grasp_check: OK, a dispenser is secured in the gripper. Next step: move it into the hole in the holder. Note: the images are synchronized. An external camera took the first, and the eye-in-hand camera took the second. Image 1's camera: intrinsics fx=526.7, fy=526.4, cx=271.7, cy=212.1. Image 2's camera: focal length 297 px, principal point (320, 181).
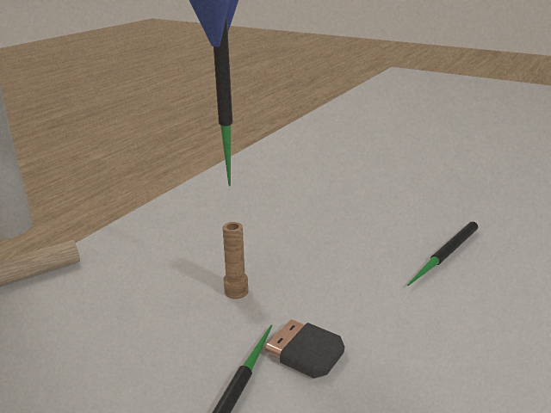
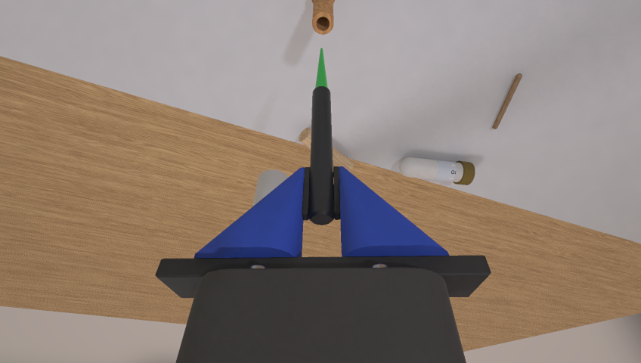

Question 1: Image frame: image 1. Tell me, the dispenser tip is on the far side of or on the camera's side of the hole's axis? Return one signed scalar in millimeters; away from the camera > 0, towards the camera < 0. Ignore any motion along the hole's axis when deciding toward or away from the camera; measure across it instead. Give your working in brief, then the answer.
Image 1: leading end at (229, 185), hole at (232, 226)
Image 2: leading end at (321, 49), hole at (322, 23)
Let g be the gap along the axis, d the offset away from image 1's camera, and s the offset to the right in image 1
s ≈ -0.4 mm
In image 1 it looks 28.7 mm out along the axis: 0.87 g + 0.5 d = 28.7
In image 2 it looks -0.6 mm across the axis (right is positive): -0.96 d - 0.28 s = -0.6
Solving: g = 32.6 mm, d = 0.7 mm
Answer: 0.7

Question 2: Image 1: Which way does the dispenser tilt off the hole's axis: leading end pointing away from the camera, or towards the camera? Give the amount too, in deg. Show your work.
If it were straight, the dispenser would be seen about 65° from end-on
It's seen about 64° from end-on
Its tail end leans 65 - 64 = 1° towards the camera, so its leading end points away from the camera
Answer: 1 deg away

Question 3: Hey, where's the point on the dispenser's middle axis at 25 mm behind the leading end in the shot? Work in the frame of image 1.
(227, 152)

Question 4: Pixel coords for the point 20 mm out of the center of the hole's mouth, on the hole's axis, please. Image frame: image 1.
(231, 202)

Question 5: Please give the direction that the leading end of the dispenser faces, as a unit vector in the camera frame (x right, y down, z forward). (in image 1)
[0.02, 0.87, 0.49]

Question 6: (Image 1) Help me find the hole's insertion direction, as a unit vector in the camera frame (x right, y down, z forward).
[0.01, 0.88, 0.48]

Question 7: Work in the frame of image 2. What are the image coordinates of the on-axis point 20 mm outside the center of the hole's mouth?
(322, 38)

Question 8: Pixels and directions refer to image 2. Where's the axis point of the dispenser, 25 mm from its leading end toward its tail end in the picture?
(321, 71)

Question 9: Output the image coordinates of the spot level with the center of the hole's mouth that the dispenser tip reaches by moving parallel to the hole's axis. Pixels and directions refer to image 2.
(322, 24)

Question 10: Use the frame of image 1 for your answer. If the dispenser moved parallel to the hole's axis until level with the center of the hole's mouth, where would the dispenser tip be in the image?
(231, 226)
